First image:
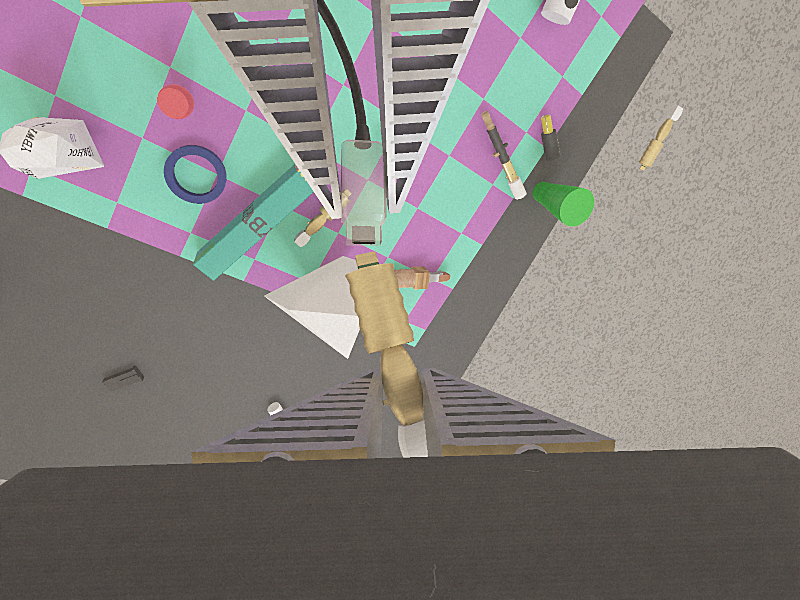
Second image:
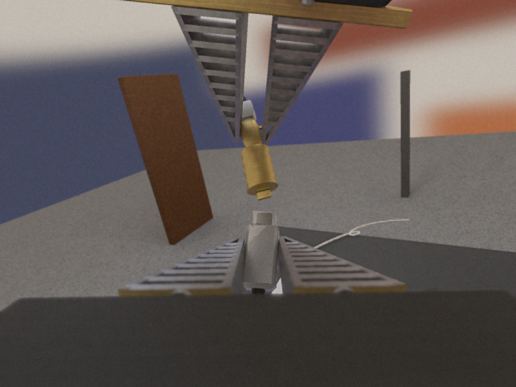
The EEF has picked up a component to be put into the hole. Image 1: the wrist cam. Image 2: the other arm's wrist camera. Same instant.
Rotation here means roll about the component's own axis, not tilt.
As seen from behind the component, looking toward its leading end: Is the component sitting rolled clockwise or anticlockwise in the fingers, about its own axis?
Clockwise
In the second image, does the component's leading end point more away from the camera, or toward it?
Toward
